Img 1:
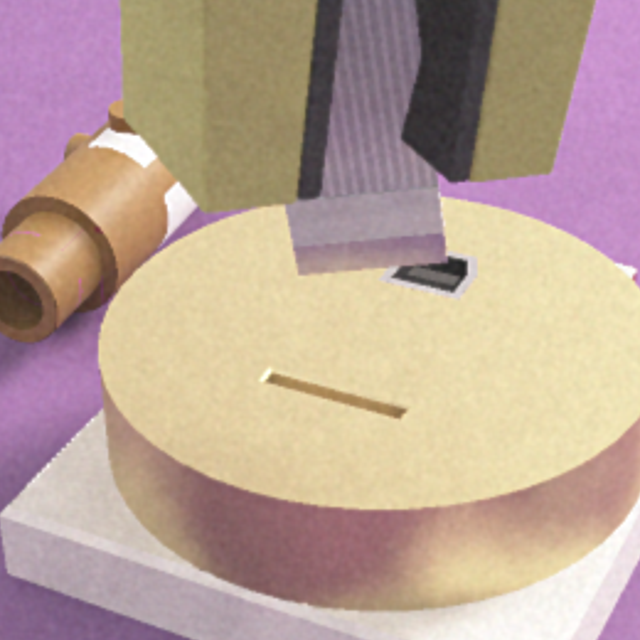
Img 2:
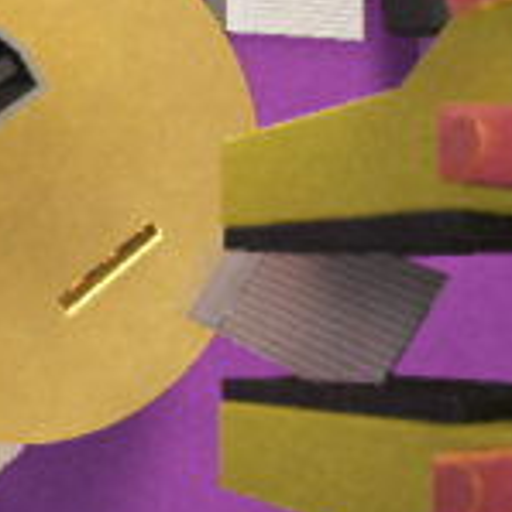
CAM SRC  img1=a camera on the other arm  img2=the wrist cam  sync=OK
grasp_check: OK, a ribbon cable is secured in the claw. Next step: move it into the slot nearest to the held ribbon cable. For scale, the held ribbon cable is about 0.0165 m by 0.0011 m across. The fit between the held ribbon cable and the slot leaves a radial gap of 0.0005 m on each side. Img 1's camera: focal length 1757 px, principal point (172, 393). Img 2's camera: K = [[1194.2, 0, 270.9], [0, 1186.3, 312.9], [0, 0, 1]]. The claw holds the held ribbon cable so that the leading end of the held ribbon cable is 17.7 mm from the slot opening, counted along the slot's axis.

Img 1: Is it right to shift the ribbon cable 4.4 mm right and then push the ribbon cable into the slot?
No. That move goes the wrong way. Tilt the ribbon cable's rear end 8° right and 5° away from the camera, pivoting on its tip. Roll it 23° clockwise, as seen from its rear end. Shift the ribbon cable 4.4 mm left. Then push it straight in.
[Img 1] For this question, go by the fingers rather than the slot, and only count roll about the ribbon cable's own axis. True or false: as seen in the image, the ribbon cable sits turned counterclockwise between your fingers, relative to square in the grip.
False
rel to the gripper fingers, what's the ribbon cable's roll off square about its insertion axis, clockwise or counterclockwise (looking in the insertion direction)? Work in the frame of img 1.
clockwise
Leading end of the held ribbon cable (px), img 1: (372, 265)
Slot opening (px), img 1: (333, 393)
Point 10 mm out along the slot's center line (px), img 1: (333, 321)
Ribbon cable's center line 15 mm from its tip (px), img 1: (354, 153)
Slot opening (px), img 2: (111, 266)
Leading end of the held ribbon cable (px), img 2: (205, 252)
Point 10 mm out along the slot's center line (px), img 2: (153, 274)
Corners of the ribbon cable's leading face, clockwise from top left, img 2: (238, 195), (243, 200), (172, 310), (166, 305)
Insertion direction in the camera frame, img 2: [-0.64, -0.14, 0.76]
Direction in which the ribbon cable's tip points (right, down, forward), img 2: [-0.63, -0.30, 0.72]
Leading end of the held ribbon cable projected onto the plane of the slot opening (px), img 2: (128, 239)
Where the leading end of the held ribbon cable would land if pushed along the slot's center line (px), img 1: (371, 395)
